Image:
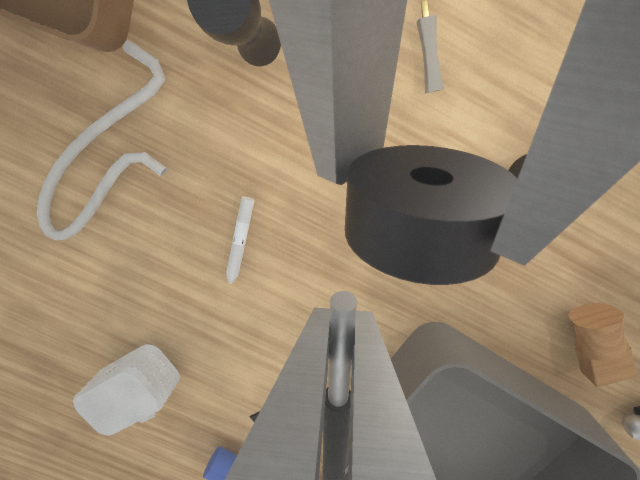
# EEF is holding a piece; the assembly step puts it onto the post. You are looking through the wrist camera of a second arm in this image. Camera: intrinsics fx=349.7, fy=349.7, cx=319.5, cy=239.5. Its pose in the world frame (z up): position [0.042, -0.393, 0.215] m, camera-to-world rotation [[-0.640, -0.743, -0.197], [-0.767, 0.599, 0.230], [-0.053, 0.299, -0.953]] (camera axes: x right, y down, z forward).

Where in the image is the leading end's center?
[419, 234]
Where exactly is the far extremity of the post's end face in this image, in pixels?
[345, 291]
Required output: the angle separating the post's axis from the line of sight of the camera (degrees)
41°
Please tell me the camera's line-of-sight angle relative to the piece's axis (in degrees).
57°
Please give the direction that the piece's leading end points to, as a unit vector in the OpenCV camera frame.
[0.00, 0.81, 0.59]
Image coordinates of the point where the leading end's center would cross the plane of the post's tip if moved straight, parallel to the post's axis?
[400, 319]
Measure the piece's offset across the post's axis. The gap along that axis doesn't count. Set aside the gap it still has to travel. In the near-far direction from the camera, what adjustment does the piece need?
Move it farther from the camera.
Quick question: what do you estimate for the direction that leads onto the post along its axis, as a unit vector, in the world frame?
[-0.70, 0.61, -0.37]
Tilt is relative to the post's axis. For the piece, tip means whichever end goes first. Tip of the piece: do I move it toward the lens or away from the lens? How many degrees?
Away from the lens, 3°
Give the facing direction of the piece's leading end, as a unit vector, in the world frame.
[-0.72, 0.62, -0.32]
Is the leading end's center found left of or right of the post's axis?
right
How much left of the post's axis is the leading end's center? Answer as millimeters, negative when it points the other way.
-16.2
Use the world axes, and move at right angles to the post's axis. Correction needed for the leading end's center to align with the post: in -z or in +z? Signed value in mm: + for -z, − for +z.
5.3
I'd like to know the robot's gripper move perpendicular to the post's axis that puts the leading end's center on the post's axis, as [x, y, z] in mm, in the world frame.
[11.7, 10.3, -5.3]
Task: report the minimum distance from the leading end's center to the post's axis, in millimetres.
16.5 mm
